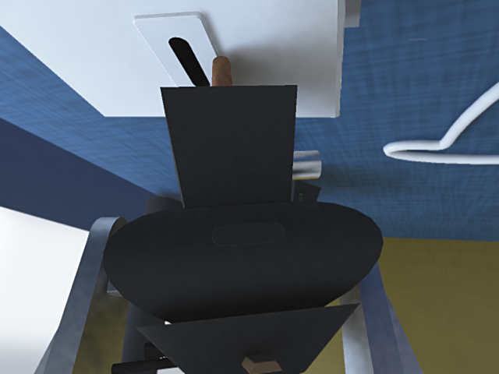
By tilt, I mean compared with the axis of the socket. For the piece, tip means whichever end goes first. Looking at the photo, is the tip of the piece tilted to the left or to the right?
To the left.
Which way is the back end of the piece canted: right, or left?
It's canted right.
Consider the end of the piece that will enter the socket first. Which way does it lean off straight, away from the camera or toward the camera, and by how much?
Away from the camera, 5°
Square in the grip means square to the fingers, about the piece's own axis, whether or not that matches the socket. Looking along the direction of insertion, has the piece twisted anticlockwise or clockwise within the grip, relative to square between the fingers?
clockwise
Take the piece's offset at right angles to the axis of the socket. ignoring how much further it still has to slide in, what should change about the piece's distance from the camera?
make it closer
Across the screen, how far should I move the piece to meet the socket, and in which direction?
8.3 mm to the left
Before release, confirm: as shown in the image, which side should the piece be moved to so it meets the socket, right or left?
Left
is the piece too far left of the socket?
no
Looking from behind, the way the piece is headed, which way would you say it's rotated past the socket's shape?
Clockwise.
